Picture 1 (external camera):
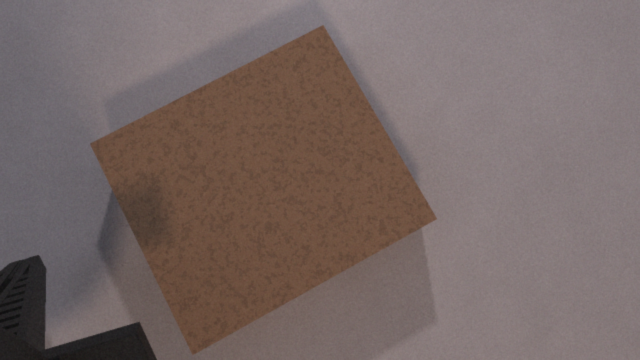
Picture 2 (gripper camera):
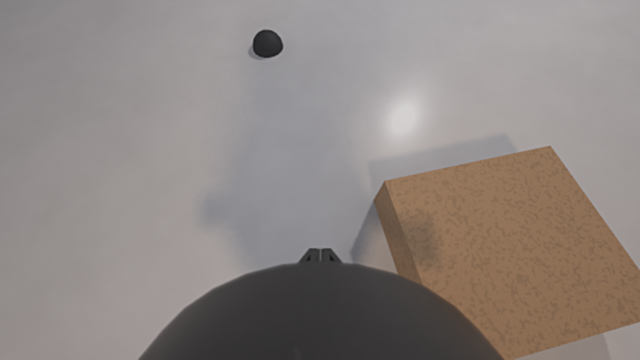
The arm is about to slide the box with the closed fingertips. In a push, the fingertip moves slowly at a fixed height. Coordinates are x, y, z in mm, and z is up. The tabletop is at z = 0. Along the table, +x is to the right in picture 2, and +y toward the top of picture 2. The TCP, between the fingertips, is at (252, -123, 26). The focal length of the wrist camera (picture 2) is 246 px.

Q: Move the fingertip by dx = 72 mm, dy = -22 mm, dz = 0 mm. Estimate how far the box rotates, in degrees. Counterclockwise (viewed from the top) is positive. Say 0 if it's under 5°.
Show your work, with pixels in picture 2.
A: The push goes from (320, 254) to (452, 296).
In picture 2, it goes mostly right.
The center of mass is at (491, 245). Projected to the push's height, it's at (500, 242).
The push's line passes below the center of mass.
Pushing right, below the center of mass, turns it counterclockwise.
Answer: 14

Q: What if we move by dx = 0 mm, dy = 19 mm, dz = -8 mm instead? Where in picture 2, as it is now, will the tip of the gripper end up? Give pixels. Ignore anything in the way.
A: (320, 225)

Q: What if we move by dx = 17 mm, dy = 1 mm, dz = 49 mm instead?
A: (363, 234)

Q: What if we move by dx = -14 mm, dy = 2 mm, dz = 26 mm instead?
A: (292, 242)

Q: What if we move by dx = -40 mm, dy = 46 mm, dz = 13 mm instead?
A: (254, 172)

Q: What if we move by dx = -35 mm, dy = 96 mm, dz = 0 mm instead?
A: (272, 121)

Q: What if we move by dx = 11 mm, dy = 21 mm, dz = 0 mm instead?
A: (338, 219)
